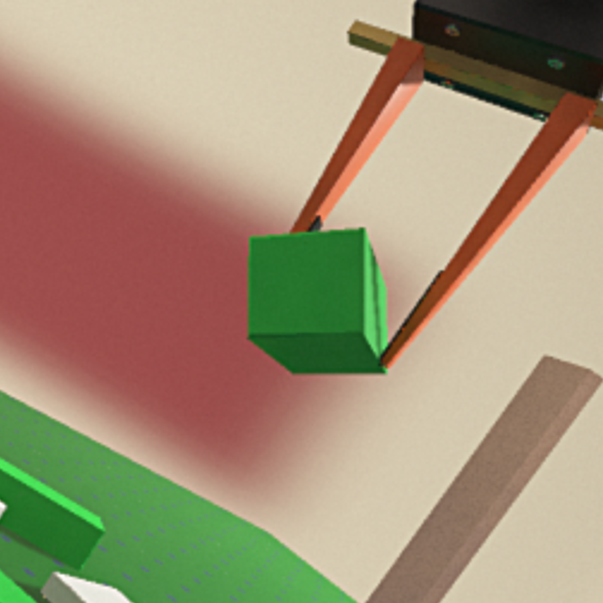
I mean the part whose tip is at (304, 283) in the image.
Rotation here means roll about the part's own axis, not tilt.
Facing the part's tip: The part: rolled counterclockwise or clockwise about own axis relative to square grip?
counterclockwise
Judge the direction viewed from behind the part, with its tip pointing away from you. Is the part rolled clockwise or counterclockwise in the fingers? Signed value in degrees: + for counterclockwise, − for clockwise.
-31.1
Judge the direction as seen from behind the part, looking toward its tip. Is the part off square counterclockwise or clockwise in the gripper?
clockwise
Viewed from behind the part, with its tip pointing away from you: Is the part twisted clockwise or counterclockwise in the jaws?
clockwise
